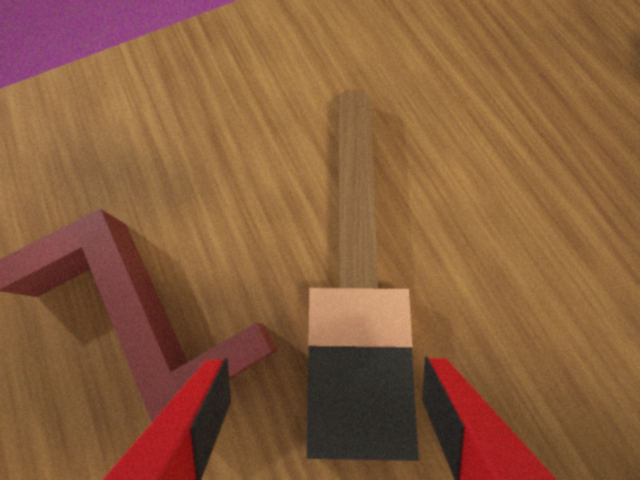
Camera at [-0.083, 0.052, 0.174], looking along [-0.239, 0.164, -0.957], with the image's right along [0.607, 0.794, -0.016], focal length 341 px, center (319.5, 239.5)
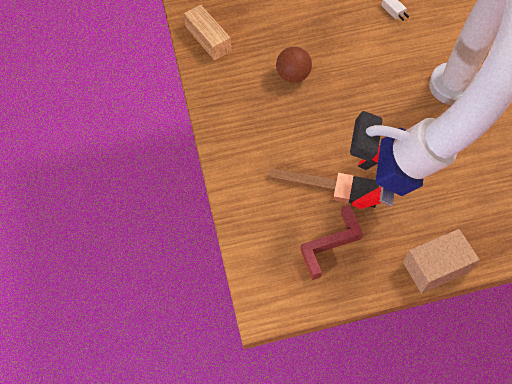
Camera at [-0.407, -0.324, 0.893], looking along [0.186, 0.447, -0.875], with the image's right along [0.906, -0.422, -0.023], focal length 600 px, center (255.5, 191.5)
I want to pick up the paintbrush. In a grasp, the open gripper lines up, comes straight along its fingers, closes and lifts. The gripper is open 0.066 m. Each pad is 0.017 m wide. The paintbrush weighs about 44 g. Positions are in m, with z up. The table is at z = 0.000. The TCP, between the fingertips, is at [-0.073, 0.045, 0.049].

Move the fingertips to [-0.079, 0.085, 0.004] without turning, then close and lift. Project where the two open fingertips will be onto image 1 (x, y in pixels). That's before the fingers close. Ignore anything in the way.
[316, 308] and [451, 306]

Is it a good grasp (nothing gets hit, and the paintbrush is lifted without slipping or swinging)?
No.
